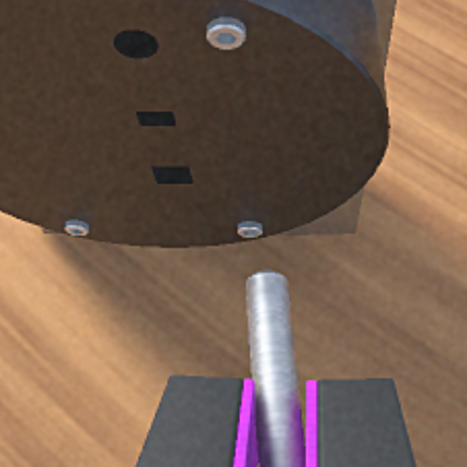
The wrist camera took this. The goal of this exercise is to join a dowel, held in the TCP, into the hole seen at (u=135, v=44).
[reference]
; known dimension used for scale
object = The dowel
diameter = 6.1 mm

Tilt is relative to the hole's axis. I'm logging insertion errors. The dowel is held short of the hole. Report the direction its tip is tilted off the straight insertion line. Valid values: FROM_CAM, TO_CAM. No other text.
FROM_CAM

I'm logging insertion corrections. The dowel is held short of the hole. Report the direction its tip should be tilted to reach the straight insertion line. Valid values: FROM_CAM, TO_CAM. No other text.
TO_CAM

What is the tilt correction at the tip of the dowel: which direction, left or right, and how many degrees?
Right, 3°

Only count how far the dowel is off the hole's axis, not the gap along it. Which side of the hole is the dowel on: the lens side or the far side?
the far side

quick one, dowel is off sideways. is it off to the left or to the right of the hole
to the right

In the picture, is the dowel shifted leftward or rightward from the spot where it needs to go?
It's shifted rightward.

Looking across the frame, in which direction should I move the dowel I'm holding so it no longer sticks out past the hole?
To the left.
